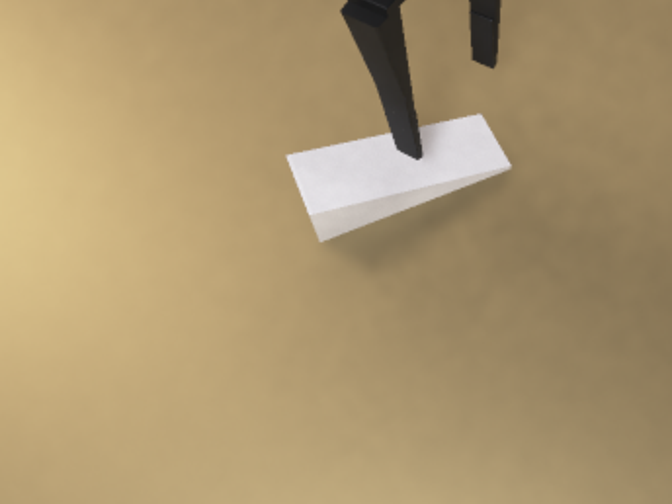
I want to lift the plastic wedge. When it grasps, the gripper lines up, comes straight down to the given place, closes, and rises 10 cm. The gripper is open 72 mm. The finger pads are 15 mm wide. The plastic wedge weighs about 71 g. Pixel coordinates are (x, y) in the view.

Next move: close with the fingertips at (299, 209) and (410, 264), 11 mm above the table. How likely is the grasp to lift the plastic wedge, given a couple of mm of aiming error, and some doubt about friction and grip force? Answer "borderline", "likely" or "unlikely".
unlikely
